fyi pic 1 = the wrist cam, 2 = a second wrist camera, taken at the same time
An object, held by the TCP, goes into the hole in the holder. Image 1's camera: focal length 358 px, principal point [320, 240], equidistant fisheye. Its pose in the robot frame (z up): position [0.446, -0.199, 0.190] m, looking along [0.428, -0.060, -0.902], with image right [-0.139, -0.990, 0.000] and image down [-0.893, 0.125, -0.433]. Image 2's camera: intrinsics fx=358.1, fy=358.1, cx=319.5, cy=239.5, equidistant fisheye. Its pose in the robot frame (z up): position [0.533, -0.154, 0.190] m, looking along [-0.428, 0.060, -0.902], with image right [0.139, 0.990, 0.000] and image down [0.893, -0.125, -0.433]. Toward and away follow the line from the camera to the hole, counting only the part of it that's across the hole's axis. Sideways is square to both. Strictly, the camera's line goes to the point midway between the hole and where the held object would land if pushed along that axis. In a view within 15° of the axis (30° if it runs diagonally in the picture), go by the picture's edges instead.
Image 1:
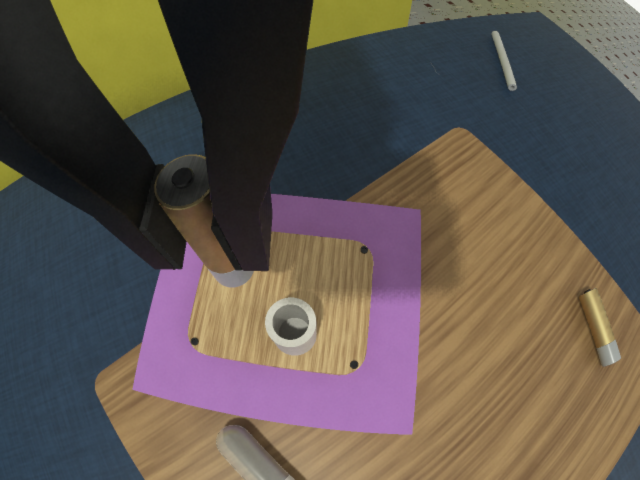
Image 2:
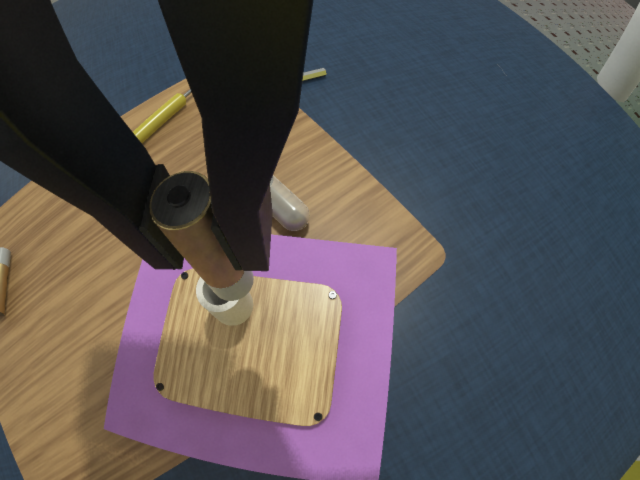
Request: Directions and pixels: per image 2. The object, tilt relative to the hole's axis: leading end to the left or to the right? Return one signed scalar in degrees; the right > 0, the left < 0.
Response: 0
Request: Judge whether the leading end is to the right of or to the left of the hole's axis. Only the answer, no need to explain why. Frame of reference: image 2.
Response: Right
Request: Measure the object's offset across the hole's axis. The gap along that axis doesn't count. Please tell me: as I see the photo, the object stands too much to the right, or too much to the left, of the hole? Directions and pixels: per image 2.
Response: Too much to the right
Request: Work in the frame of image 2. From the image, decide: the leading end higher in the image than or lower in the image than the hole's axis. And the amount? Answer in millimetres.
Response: Lower, 9.4 mm
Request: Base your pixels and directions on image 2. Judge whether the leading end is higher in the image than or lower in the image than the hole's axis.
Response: Lower
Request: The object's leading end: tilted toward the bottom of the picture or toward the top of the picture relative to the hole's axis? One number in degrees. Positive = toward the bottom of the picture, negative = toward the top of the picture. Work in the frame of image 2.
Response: 0
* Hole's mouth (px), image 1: [290, 321]
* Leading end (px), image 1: [233, 267]
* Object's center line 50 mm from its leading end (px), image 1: [183, 179]
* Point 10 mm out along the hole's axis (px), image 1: [288, 316]
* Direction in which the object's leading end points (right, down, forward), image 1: [0.00, 0.43, 0.90]
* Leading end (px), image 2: [232, 280]
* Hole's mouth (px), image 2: [218, 288]
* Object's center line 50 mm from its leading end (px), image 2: [179, 198]
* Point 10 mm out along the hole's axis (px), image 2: [212, 281]
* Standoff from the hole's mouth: 38.7 mm
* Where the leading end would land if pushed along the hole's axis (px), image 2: [253, 310]
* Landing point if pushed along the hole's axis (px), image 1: [253, 300]
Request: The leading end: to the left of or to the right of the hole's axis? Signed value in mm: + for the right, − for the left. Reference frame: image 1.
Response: -9.7
